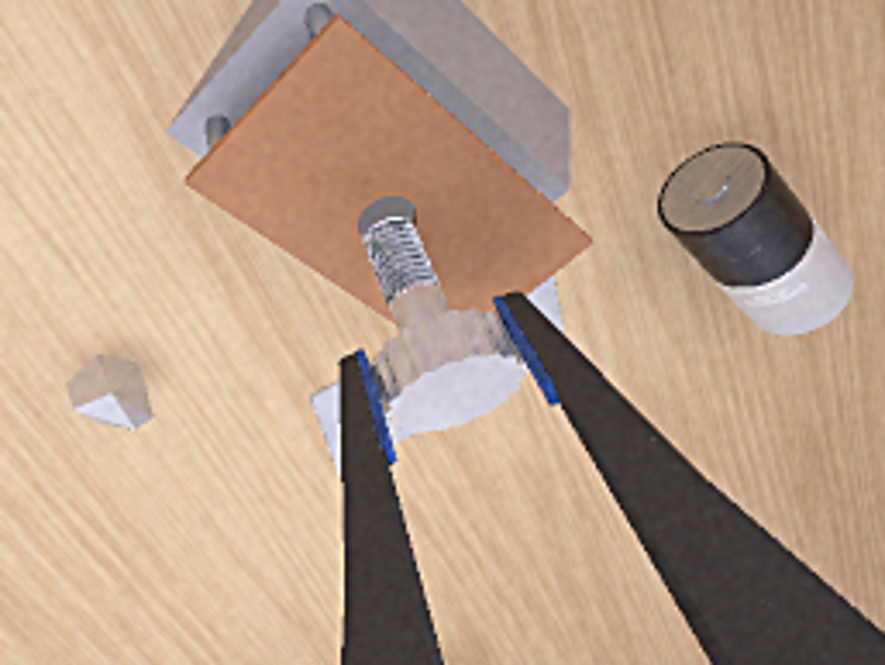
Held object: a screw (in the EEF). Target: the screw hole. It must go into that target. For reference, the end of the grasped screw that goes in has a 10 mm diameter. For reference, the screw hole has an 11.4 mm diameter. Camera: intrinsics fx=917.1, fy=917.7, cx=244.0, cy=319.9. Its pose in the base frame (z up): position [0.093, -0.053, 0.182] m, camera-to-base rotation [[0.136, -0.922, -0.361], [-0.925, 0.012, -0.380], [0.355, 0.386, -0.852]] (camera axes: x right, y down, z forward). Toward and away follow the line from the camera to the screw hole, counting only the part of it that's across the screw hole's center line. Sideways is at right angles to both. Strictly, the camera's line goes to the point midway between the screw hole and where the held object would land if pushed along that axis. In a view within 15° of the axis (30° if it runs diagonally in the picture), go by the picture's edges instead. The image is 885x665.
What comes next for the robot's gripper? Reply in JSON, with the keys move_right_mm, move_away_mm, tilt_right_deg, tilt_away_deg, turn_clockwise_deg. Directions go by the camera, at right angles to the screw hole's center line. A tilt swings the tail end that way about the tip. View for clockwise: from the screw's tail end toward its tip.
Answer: {"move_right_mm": 0.8, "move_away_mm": 0.3, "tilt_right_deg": 0, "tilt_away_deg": -15, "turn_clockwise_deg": 0}

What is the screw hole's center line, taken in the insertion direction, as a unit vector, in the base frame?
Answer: [0.32, -0.18, -0.93]

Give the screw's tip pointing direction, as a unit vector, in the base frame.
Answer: [0.51, -0.01, -0.86]

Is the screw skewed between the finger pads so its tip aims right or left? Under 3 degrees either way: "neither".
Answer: neither
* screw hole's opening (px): (387, 221)
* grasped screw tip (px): (387, 233)
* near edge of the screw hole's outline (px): (378, 199)
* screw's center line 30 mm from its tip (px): (444, 367)
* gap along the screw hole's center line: 3.6 mm
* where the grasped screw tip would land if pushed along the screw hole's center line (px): (383, 222)
